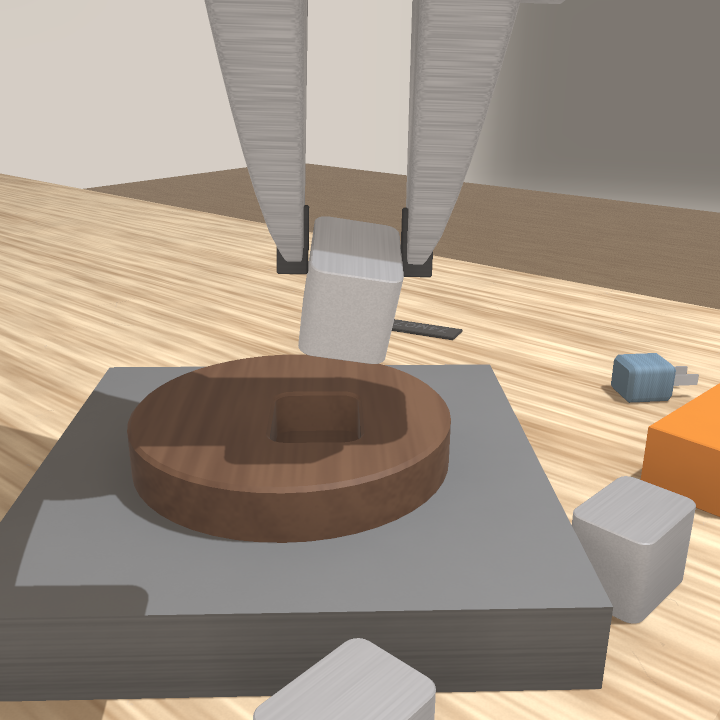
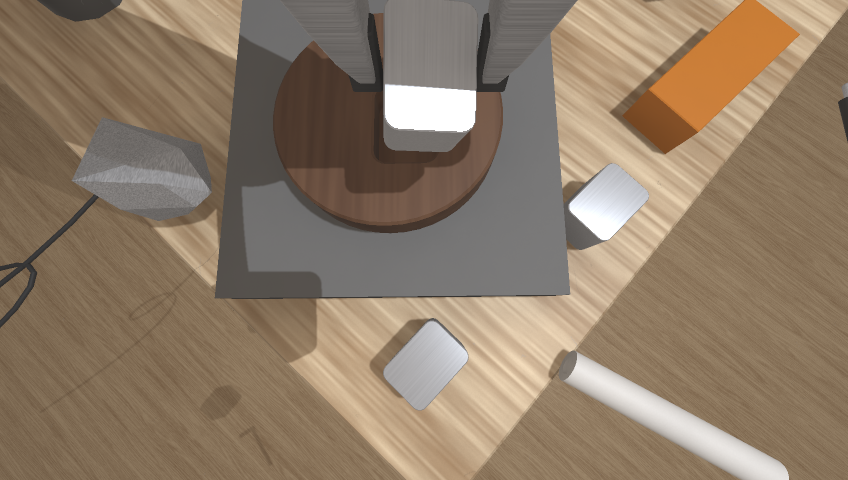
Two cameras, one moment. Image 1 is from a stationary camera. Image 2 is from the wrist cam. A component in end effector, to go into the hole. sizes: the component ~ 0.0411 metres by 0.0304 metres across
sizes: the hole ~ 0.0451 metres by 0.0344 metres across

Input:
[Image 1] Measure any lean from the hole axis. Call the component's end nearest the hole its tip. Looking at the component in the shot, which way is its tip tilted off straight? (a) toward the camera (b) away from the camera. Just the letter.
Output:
b
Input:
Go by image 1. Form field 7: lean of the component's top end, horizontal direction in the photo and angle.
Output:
Right, 9°
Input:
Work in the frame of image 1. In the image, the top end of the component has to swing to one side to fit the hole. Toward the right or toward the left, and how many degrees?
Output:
Toward the left, 9°
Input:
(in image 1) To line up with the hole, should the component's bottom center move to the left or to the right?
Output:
left
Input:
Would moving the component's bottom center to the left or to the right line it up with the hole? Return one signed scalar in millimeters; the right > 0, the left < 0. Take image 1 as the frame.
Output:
-10.3
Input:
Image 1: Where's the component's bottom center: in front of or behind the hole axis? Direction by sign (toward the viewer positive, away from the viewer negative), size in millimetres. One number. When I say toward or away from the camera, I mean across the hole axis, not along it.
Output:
14.6
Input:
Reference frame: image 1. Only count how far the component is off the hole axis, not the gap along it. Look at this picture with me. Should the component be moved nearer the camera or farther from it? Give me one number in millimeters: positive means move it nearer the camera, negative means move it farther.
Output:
-14.6 mm
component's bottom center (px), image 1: (342, 327)
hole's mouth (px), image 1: (316, 415)
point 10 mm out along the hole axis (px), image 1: (315, 392)
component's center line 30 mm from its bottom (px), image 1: (356, 254)
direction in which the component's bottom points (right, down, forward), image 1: [-0.17, 0.81, 0.57]
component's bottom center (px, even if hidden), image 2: (420, 101)
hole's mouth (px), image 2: (405, 122)
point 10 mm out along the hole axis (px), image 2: (403, 111)
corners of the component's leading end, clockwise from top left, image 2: (384, 47), (456, 53), (454, 151), (384, 149)
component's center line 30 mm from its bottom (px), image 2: (430, 69)
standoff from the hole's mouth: 41.3 mm
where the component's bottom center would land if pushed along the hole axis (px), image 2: (424, 146)
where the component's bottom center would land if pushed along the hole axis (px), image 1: (342, 431)
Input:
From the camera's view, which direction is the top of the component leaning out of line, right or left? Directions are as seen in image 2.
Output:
Right
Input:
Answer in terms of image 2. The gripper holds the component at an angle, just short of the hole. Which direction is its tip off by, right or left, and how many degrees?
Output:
Left, 7 degrees
